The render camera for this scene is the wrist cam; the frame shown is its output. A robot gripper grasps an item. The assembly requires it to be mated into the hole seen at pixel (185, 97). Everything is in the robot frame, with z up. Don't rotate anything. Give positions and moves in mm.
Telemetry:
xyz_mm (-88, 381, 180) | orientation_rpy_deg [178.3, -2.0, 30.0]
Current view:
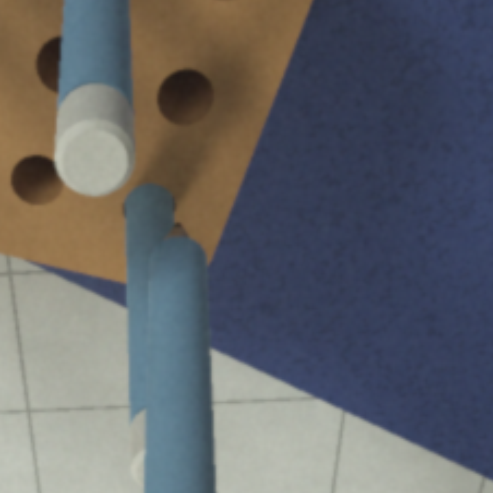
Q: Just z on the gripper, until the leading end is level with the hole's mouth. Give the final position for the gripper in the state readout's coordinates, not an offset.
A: (-88, 381, 150)
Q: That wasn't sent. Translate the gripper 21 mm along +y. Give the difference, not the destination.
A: (0, 21, 0)
